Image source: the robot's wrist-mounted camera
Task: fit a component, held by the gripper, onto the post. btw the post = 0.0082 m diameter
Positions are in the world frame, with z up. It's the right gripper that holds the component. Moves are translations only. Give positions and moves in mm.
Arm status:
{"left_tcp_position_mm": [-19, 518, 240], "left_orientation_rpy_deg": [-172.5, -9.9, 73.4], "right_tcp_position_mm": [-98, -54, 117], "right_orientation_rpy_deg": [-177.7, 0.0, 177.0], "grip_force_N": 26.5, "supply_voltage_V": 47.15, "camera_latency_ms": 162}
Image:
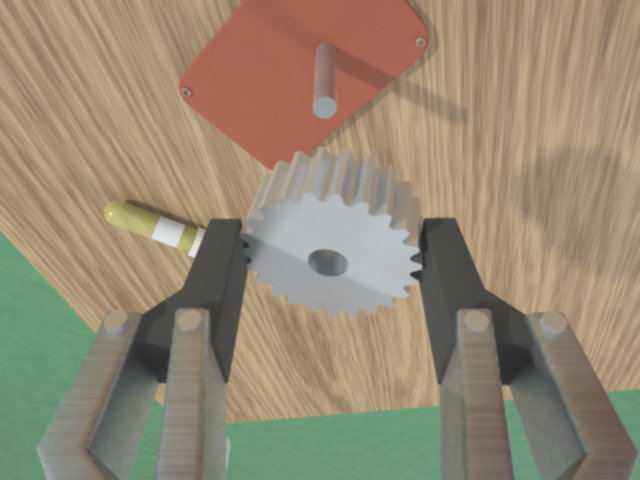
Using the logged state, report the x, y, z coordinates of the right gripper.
[-98, -54, 117]
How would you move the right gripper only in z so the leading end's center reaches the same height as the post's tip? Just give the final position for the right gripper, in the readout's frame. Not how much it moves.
[-98, -54, 69]
